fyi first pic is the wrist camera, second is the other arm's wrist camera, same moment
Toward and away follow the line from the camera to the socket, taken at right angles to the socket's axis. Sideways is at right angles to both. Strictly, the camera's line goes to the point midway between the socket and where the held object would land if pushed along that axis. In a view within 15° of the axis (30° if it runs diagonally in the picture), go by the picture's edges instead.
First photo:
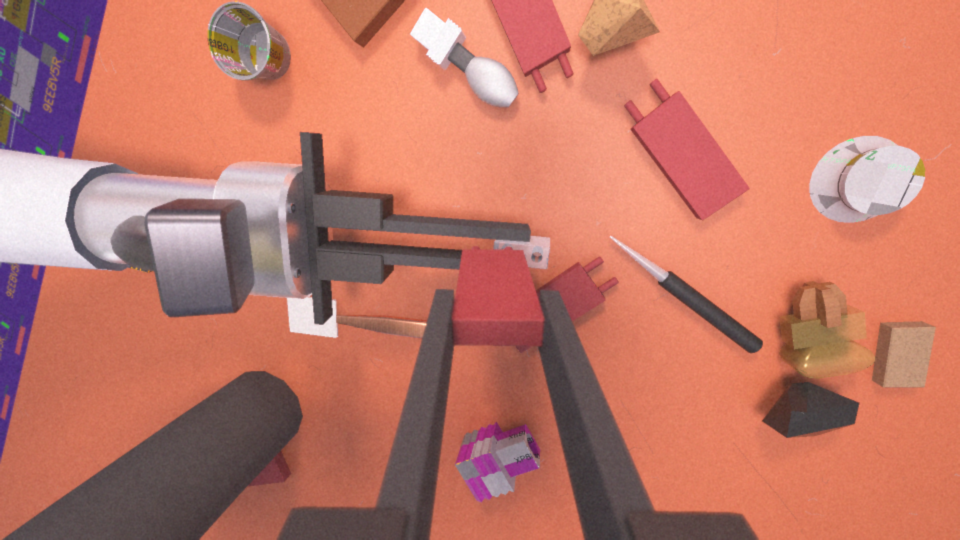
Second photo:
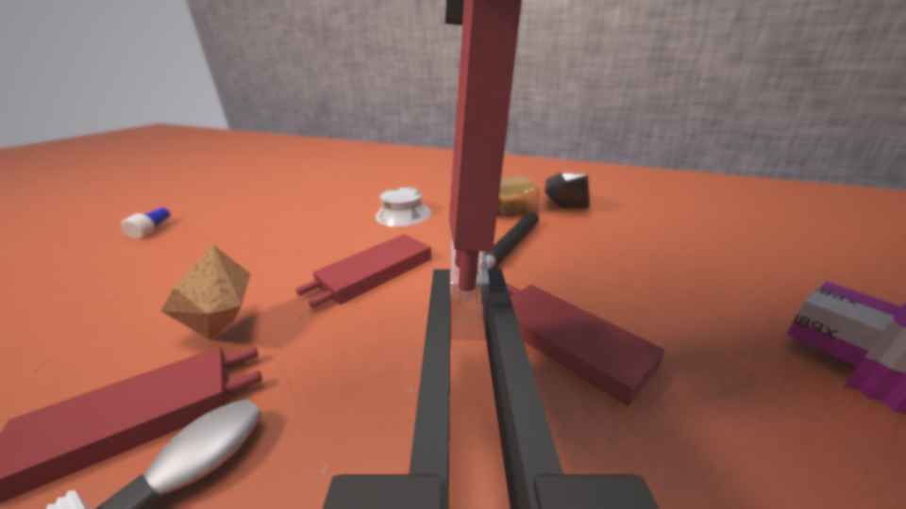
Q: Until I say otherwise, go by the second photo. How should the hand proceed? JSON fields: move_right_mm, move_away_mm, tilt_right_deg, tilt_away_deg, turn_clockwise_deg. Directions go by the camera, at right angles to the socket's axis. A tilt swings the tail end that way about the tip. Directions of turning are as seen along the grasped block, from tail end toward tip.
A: {"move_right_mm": 1.2, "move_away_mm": 14.6, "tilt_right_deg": -4, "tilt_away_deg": -11, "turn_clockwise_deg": 3}
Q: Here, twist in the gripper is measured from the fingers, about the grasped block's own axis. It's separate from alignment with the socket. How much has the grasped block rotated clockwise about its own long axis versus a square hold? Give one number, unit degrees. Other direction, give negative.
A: 0.0
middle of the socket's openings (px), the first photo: (520, 255)
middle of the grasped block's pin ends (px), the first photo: (492, 250)
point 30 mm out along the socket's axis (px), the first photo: (514, 272)
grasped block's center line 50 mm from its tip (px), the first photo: (494, 291)
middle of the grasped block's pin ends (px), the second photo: (464, 276)
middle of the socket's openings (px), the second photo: (468, 258)
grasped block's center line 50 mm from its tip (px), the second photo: (480, 92)
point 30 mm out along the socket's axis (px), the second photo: (470, 170)
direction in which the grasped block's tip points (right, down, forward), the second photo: [-0.07, 0.94, 0.34]
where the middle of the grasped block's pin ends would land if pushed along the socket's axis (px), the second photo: (464, 283)
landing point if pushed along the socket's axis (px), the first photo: (492, 249)
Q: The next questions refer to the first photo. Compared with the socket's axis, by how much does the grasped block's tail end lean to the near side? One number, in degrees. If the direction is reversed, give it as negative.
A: -0.3
